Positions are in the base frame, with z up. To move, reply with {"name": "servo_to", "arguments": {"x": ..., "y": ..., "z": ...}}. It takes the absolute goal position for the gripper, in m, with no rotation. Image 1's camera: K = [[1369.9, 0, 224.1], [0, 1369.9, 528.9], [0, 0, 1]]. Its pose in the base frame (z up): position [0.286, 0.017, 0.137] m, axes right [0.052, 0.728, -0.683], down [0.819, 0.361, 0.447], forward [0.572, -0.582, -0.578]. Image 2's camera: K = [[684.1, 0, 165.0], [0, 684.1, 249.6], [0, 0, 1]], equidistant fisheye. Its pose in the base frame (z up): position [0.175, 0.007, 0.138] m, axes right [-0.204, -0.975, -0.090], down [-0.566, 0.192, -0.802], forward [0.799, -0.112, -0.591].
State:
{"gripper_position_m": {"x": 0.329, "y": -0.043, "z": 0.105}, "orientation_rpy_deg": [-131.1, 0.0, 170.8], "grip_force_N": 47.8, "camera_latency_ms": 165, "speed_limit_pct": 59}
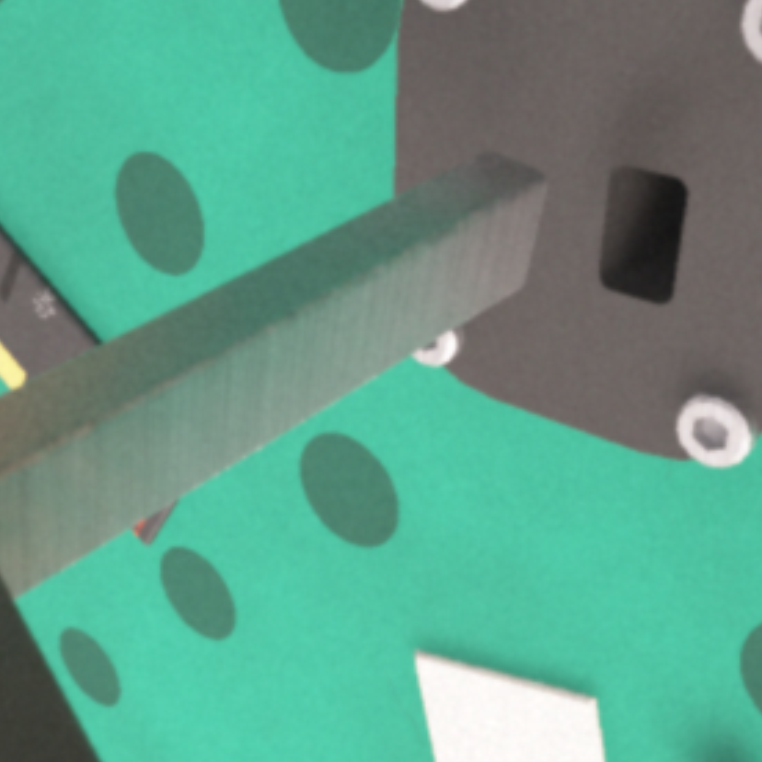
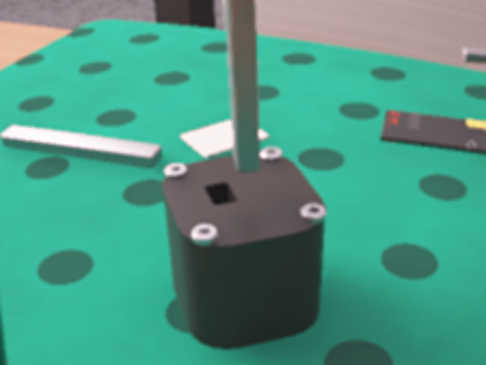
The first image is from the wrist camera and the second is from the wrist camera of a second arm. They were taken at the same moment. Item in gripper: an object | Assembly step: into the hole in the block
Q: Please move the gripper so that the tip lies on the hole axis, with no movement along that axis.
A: {"name": "servo_to", "arguments": {"x": 0.332, "y": -0.036, "z": 0.105}}

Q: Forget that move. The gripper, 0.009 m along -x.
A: {"name": "servo_to", "arguments": {"x": 0.320, "y": -0.043, "z": 0.105}}
